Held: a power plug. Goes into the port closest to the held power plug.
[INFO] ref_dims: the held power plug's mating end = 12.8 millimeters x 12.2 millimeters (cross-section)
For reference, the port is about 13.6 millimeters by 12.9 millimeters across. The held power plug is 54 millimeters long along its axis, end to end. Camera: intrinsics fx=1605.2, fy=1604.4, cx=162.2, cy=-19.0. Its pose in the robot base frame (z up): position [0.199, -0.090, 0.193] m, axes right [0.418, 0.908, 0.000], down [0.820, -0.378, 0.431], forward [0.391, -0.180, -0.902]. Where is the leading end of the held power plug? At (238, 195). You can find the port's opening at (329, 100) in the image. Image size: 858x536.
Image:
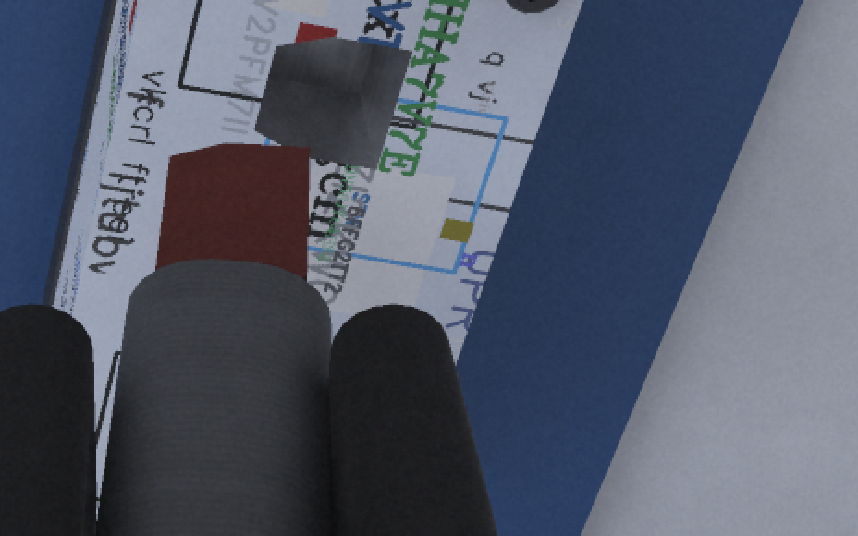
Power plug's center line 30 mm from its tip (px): (217, 477)
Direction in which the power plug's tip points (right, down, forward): [0.09, -0.59, 0.81]
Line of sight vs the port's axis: 30°
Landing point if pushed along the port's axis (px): (231, 112)
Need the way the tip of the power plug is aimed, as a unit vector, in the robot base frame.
[-0.13, 0.16, -0.98]
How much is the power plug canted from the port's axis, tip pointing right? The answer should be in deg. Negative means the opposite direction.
7
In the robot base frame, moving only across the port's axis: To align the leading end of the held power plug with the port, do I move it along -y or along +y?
+y
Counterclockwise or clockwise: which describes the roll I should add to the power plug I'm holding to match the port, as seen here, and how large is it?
Clockwise, 11°.
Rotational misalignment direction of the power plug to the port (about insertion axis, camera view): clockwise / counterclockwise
counterclockwise
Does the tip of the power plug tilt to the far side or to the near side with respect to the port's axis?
Near side
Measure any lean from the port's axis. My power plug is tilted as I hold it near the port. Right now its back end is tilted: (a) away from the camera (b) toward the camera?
a
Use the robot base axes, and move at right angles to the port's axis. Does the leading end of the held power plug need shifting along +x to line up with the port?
Yes
